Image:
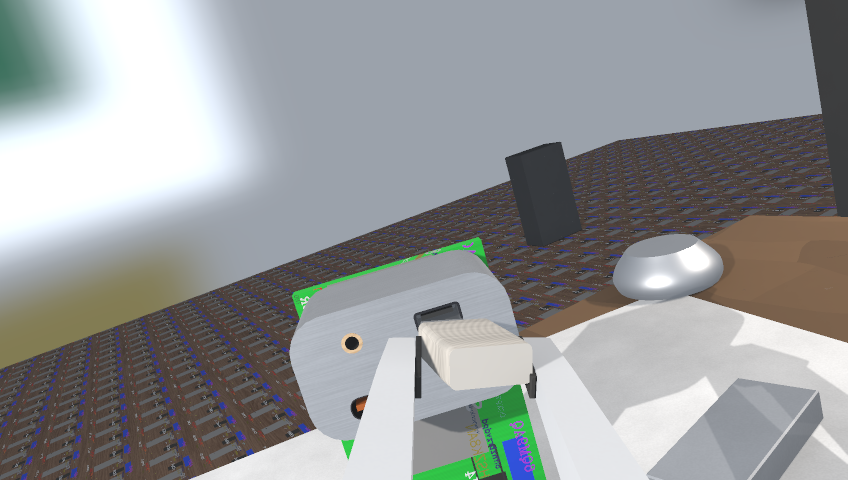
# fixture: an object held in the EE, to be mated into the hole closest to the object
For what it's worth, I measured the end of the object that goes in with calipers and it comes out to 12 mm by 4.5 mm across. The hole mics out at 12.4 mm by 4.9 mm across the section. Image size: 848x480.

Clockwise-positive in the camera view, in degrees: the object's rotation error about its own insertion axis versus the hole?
16°
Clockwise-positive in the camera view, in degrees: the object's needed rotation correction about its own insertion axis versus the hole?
-16°
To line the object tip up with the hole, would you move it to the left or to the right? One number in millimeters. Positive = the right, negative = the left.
0
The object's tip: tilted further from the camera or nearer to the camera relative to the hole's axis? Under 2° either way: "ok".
Further
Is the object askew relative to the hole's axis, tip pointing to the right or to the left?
Left
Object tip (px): x=441, y=327
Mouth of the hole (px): x=438, y=317
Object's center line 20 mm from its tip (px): x=463, y=344
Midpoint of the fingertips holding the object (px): x=468, y=345
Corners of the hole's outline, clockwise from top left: x=415, y=315, x=456, y=303, x=460, y=318, x=420, y=331
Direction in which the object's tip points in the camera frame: [-0.23, -0.06, 0.97]
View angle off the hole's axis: 18°
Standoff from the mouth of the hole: 10 mm
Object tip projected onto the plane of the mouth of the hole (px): x=438, y=317
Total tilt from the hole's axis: 11°
